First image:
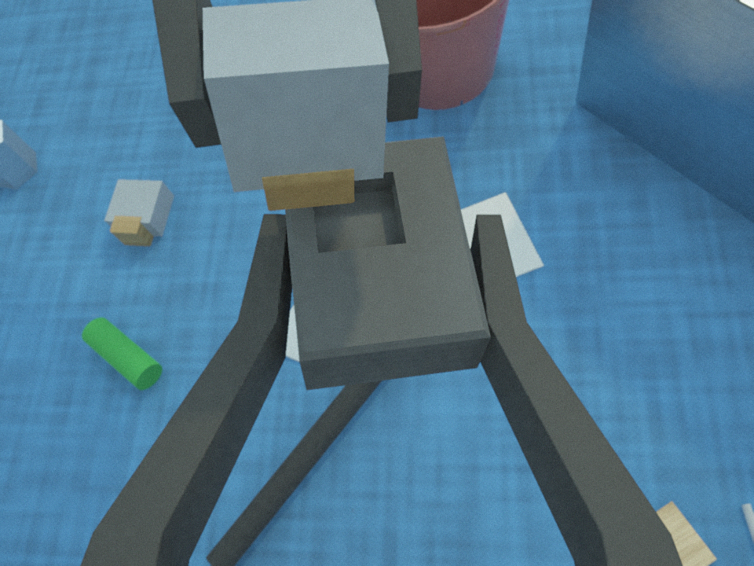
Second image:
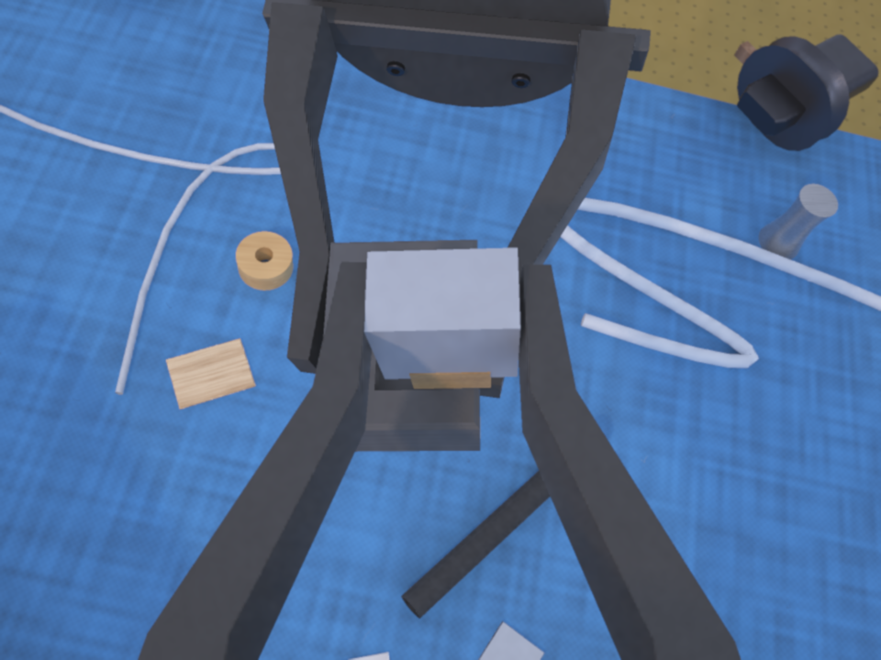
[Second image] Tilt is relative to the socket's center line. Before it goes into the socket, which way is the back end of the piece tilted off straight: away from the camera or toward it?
The back end is tilted 3° toward the camera.

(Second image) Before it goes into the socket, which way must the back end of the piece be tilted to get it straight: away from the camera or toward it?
The back end must be tilted 3° away from the camera.

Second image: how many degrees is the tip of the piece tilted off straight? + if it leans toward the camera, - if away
-3°

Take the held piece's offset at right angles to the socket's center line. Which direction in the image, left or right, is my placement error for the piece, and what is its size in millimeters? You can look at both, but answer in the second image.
Right, 7.3 mm

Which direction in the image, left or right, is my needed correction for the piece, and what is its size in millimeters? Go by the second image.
Left, 7.3 mm

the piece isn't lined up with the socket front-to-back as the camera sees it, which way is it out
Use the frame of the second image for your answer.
forward, toward the camera
